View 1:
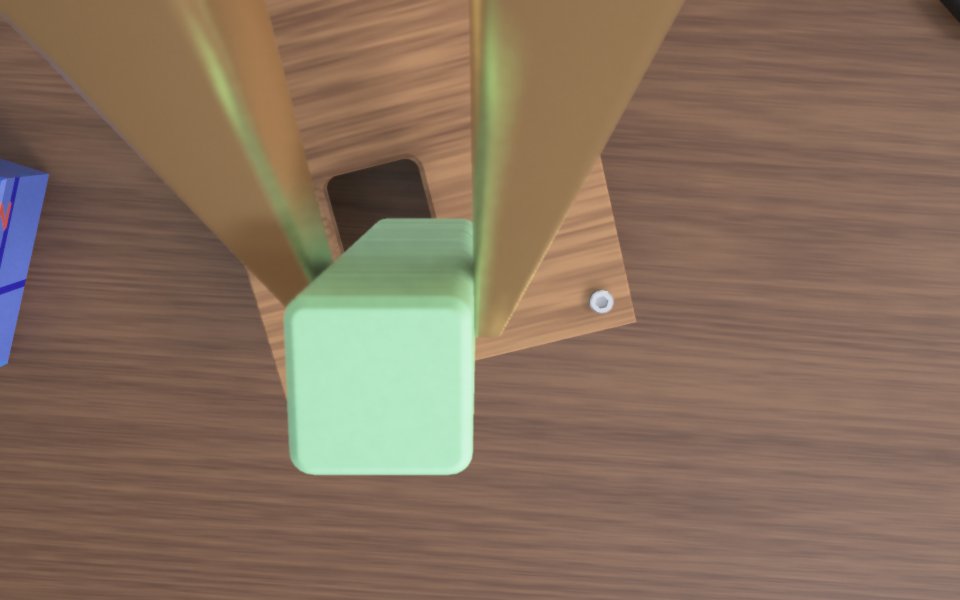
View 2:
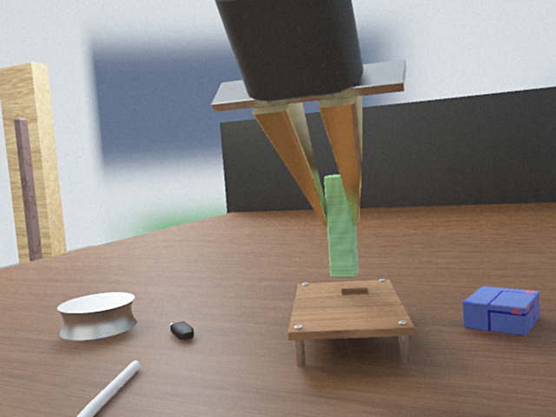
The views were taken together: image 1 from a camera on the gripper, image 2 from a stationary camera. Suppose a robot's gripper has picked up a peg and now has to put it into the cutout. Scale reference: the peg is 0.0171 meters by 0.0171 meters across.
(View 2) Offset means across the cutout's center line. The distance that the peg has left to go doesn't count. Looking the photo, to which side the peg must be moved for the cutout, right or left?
Right
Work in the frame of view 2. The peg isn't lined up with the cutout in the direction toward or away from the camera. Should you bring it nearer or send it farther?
Nearer
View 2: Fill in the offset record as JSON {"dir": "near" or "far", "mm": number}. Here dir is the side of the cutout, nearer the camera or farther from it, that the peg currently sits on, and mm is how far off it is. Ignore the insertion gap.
{"dir": "far", "mm": 9.5}
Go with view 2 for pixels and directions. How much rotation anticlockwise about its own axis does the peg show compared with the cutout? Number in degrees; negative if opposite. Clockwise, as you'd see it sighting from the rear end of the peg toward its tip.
-14
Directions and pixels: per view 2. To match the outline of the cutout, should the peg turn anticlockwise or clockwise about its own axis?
Anticlockwise
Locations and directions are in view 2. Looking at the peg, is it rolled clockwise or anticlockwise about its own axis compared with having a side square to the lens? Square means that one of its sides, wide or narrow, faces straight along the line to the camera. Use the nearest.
Clockwise
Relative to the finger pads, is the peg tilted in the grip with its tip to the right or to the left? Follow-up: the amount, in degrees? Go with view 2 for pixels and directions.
0°
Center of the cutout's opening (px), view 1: (380, 216)
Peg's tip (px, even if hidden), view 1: (425, 268)
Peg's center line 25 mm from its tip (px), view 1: (414, 296)
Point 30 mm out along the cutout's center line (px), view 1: (356, 237)
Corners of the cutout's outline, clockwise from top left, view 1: (319, 180), (415, 155), (439, 251), (346, 274)
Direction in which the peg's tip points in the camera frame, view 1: [0.00, -0.20, 0.98]
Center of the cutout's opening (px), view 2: (355, 291)
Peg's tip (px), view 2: (344, 275)
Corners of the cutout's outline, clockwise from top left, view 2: (342, 288), (367, 287), (369, 294), (343, 295)
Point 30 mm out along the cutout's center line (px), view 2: (353, 247)
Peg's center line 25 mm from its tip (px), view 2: (342, 239)
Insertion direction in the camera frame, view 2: [0.07, 0.99, 0.09]
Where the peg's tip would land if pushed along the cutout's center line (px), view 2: (345, 288)
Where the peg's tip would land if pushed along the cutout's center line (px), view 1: (428, 260)
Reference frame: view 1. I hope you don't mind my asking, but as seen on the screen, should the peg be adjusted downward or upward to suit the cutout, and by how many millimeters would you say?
Upward, 7.9 mm
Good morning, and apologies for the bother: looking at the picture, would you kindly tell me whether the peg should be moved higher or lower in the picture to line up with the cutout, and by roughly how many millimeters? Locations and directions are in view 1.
Higher, by 7.9 mm
